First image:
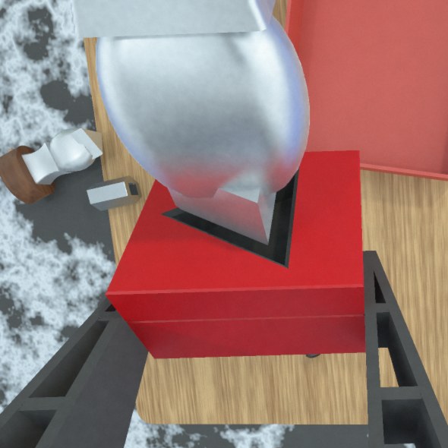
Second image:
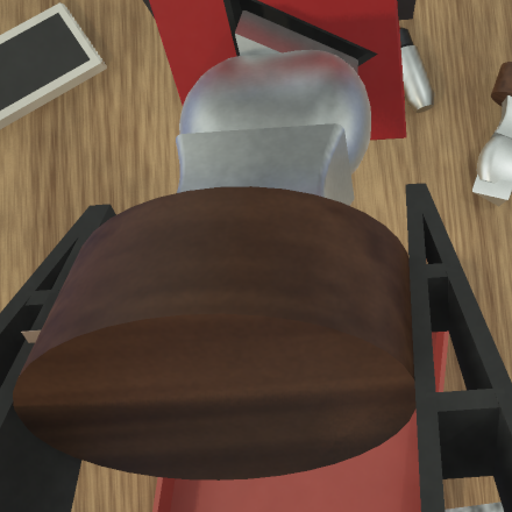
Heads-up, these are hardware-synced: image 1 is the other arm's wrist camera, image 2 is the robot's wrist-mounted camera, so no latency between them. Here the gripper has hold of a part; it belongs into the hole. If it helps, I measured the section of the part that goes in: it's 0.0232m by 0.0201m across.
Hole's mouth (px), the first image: [249, 211]
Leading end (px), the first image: [242, 207]
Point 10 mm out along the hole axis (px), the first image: [238, 171]
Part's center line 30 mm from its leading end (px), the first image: [197, 57]
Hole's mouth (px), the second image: [285, 59]
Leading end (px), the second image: [290, 62]
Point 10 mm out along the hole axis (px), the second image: [279, 84]
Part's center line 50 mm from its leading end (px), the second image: [257, 227]
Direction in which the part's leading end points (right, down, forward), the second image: [-0.06, -0.65, 0.76]
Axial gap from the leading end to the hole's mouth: 0.001 m
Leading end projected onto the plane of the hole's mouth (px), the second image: [291, 59]
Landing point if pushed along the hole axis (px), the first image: [244, 211]
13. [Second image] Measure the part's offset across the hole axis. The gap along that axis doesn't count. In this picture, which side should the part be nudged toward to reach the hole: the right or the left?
It should be nudged toward the left.
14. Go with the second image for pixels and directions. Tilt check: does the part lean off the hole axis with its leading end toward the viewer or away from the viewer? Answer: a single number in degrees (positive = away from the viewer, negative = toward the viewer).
0
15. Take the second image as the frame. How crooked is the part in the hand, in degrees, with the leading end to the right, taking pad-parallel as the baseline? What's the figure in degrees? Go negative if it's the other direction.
0
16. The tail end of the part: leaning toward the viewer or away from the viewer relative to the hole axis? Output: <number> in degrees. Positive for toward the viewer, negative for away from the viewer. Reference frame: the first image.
0
